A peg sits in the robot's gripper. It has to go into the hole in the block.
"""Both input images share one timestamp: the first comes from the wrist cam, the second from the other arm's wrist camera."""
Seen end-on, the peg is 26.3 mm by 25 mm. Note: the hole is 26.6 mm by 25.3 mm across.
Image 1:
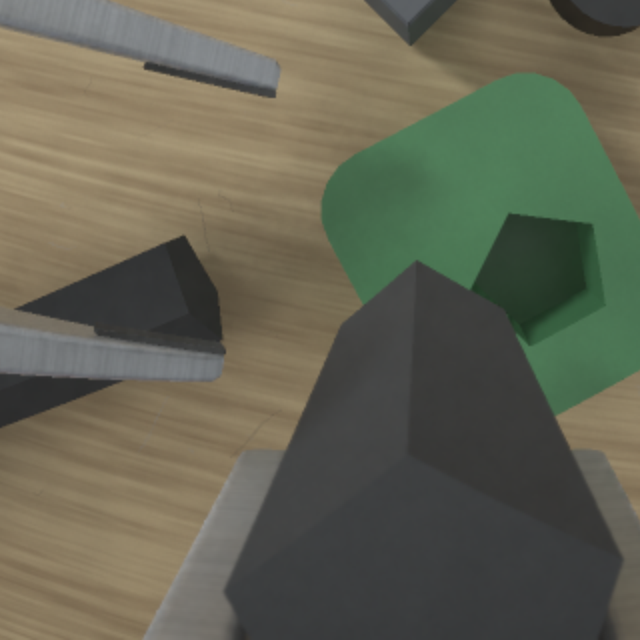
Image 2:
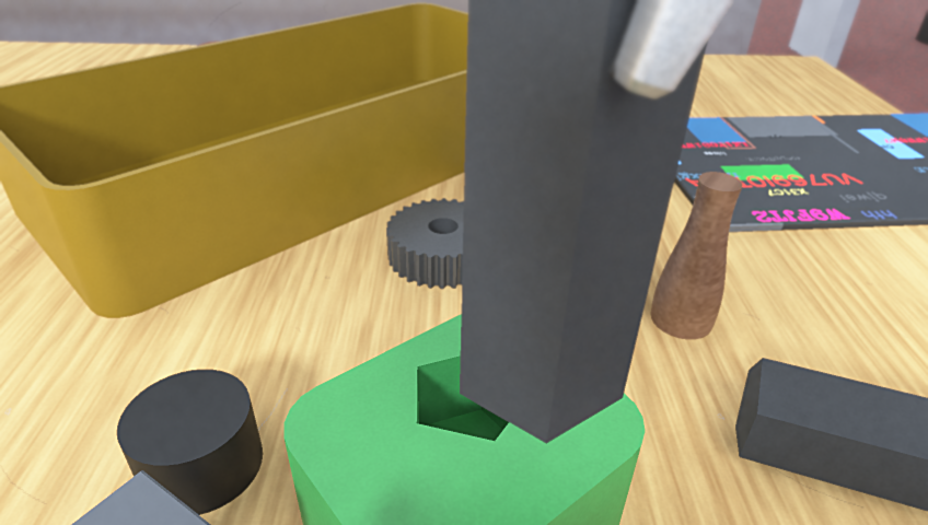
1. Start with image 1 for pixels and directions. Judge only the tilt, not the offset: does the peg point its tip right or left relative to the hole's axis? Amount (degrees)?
0°
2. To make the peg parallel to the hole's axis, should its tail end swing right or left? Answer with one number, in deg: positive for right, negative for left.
0
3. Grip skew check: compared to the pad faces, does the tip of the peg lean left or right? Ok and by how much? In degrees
0°
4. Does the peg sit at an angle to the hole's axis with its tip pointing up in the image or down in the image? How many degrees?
0°
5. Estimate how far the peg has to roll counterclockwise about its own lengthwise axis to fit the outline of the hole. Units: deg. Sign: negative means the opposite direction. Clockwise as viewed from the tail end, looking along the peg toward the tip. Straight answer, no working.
22
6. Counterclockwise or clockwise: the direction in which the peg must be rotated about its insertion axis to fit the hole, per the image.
counterclockwise
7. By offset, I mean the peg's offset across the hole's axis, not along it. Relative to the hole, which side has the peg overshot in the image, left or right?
Left
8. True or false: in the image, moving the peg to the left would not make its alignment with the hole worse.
False
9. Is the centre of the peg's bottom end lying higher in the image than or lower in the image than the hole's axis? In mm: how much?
6.5 mm lower
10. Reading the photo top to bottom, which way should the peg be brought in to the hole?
Toward the top
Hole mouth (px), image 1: (542, 276)
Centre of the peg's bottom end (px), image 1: (425, 342)
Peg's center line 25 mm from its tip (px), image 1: (425, 385)
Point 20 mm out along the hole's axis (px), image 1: (558, 295)
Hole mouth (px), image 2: (469, 392)
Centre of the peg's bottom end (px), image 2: (539, 376)
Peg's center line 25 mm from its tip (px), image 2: (554, 252)
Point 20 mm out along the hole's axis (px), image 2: (471, 321)
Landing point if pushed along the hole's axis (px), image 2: (526, 473)
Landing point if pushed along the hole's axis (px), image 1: (424, 311)
